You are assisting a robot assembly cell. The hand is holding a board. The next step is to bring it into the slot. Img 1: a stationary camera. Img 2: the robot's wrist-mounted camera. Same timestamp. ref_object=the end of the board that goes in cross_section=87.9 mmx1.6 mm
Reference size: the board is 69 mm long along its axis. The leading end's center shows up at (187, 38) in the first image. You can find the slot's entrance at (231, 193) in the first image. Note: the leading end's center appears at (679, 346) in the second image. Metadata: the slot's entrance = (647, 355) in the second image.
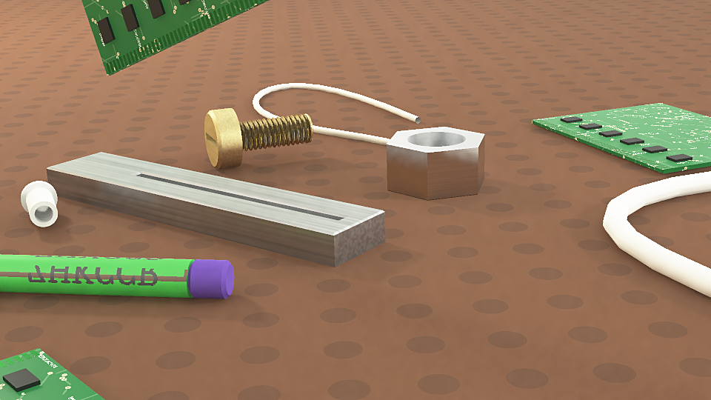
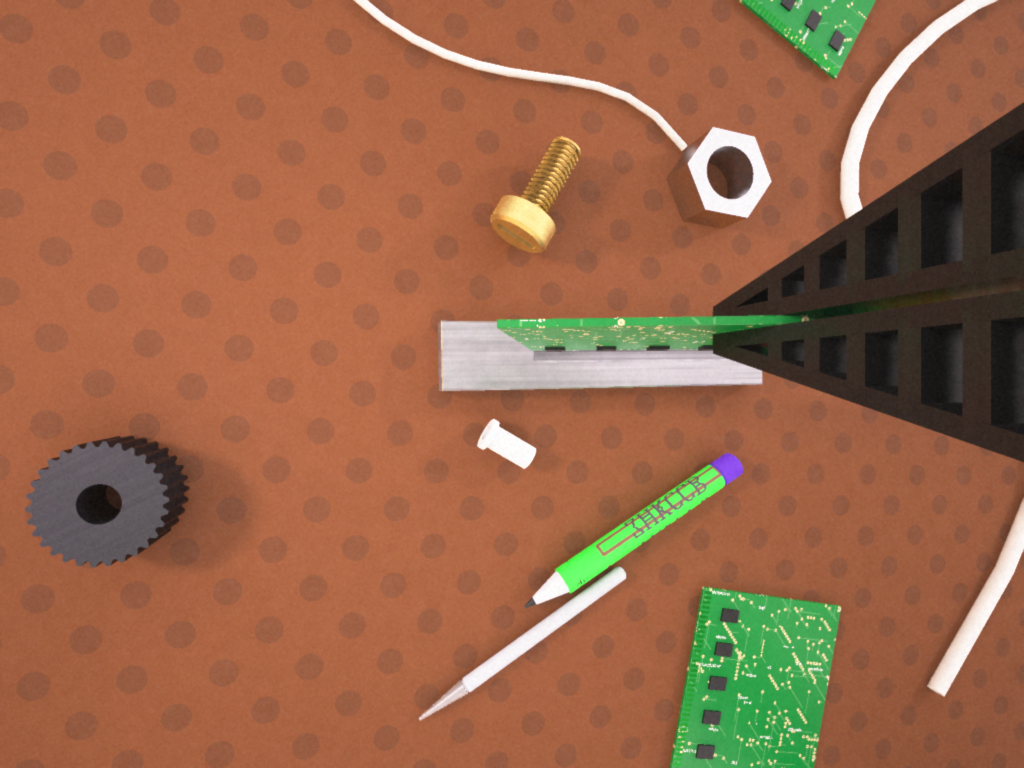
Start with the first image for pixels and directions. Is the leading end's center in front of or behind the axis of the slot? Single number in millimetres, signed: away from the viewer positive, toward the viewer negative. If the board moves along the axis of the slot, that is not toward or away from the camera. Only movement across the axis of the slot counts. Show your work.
The first image: leading end at (187, 38), slot at (231, 193)
The second image: leading end at (679, 346), slot at (647, 355)
Let g be the gap along the axis, d the offset away from the first image's camera, and s the offset to the right in the first image
s ≈ -10.0 mm
In the first image it looks 49.7 mm out along the axis: 0.96 g + 0.3 d = 49.7
In the second image it looks -1.5 mm across the axis (down is positive): -0.76 d - 0.65 s = -1.5
Solving: g = 48.5 mm, d = 10.5 mm
Answer: 10.5
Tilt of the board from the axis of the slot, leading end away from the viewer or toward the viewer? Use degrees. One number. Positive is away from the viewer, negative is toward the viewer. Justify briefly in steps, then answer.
If it were straight, the board would be seen about 82° from end-on
It's seen about 97° from end-on
Its tail end leans 97 - 82 = 15° away from the viewer, so its leading end points toward the viewer
Answer: -15
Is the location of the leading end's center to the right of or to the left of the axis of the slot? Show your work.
Leading end at (187, 38), slot at (231, 193)
Gap along the axis ≈ 48.8 mm
Pushed straight in, it lands at (199, 186)
Its miss has a component of 31.1 px to the left
Scale that way ≈ 3.1 px/mm
Offset = 31.1 / 3.1 = 10.0 mm
Answer: left
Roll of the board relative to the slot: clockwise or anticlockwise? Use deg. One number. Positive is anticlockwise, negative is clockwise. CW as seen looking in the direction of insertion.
-1
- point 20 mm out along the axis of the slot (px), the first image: (227, 133)
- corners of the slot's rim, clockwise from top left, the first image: (133, 174), (141, 171), (345, 215), (337, 219)
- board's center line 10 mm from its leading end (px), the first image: (177, 7)
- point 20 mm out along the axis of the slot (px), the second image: (673, 352)
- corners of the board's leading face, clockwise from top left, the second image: (538, 345), (829, 342), (829, 348), (538, 350)
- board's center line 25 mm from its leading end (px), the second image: (695, 340)
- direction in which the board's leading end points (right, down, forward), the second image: [0.13, 0.00, 0.99]
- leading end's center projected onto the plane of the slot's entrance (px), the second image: (612, 354)
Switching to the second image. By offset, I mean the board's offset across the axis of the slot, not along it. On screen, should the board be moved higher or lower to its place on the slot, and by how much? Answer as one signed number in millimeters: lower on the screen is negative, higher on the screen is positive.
-1.6 mm
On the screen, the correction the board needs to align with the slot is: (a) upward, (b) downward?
(b) downward
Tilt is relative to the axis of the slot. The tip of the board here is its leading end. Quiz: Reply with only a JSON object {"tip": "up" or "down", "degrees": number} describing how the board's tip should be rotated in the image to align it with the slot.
{"tip": "up", "degrees": 3}
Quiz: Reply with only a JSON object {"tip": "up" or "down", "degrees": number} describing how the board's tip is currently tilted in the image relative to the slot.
{"tip": "down", "degrees": 3}
